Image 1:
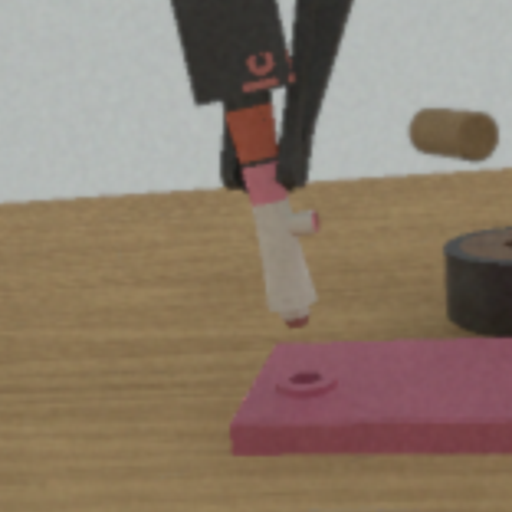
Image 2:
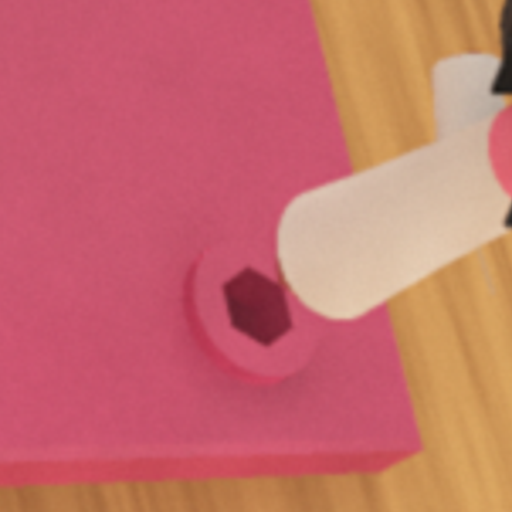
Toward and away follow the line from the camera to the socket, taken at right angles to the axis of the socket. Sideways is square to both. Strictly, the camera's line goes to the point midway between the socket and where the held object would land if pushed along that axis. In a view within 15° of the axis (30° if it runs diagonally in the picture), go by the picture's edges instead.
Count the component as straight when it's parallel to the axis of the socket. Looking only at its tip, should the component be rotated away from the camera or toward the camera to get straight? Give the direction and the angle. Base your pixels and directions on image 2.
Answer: Toward the camera, 5°
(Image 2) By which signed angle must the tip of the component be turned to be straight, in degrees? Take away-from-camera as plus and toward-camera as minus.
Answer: -5°
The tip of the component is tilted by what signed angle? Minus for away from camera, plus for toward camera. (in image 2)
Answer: -5°
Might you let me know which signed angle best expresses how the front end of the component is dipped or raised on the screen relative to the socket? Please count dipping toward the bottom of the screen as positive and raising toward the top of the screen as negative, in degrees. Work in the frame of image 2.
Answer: -6°
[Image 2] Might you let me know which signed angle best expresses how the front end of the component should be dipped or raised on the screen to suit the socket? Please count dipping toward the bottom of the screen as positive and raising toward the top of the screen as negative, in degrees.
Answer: +6°
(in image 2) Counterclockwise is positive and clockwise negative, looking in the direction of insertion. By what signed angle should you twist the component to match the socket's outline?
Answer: +7°
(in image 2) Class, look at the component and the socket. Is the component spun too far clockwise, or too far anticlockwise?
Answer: clockwise
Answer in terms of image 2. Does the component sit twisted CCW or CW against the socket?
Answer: It sits twisted 7° CW.
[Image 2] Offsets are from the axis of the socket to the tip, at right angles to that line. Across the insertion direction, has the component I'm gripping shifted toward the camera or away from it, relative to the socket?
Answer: It has shifted toward the camera.
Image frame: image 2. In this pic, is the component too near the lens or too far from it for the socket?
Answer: Too near
